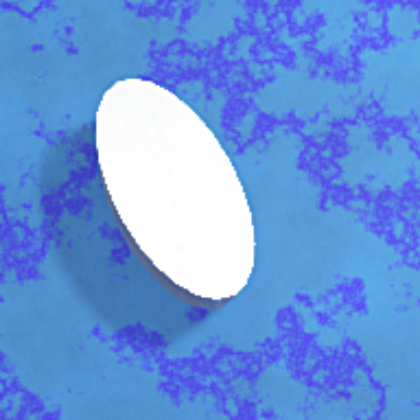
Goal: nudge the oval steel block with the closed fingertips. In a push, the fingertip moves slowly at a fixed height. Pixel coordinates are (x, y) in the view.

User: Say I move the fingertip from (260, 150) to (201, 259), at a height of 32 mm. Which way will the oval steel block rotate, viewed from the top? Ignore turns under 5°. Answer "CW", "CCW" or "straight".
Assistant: CW
